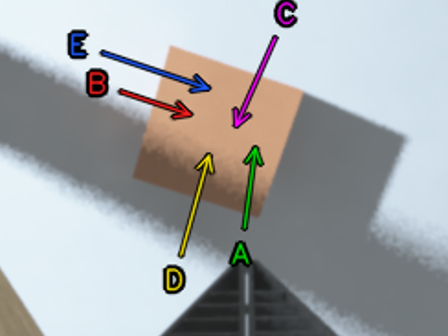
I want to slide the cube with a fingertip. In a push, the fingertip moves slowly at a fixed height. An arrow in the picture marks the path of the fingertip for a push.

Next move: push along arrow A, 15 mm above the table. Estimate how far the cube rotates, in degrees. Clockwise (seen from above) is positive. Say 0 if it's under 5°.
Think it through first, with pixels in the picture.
The push goes from [244, 228] to [255, 148].
In the picture, it goes mostly up.
The center of mass is at [218, 128].
The push's line passes right of the center of mass.
Pushing up, right of the center of mass, turns it counterclockwise.
Answer: -26
